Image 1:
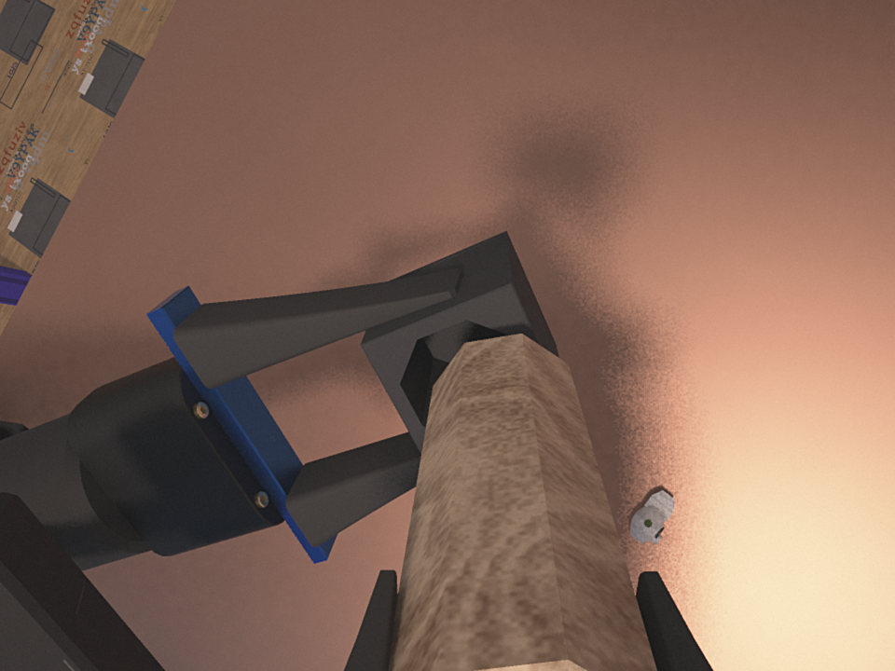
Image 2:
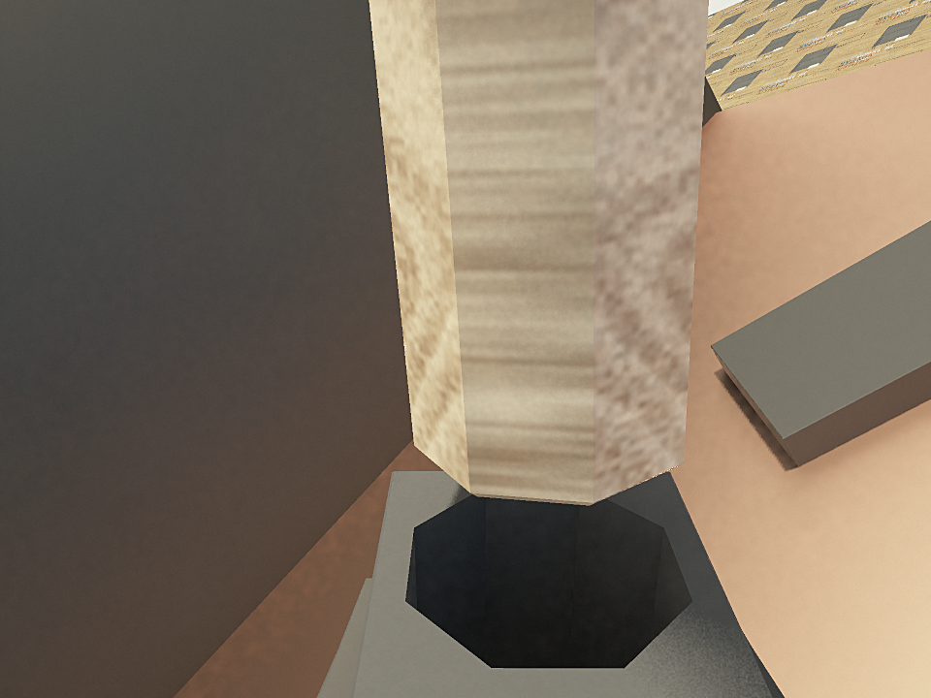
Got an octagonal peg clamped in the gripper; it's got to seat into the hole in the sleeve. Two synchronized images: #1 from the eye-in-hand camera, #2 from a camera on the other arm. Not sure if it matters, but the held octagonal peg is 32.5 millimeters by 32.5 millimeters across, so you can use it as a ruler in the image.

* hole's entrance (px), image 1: (468, 383)
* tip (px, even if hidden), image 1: (504, 398)
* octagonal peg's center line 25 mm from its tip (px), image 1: (507, 449)
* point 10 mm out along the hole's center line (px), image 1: (467, 402)
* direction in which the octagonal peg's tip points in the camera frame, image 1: [0.04, -0.35, 0.94]
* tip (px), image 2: (550, 435)
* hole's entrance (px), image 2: (543, 561)
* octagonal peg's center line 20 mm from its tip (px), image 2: (547, 287)
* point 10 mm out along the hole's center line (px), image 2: (546, 494)
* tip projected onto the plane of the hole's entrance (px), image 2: (546, 516)
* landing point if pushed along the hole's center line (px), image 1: (503, 374)
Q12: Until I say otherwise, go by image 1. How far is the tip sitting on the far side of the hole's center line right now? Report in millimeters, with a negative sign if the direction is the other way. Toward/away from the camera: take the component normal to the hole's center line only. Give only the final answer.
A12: -2.6
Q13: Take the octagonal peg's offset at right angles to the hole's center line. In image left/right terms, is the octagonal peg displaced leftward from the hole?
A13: No
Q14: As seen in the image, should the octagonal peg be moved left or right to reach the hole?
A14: Left
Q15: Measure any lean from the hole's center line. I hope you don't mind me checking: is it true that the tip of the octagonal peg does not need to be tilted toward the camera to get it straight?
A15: No
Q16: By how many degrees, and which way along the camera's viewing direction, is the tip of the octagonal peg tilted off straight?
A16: 4° away from the camera
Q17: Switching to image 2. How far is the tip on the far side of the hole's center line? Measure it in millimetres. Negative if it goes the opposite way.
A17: 9.4
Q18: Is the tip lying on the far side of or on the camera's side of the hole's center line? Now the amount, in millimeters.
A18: 9.4 mm to the far side
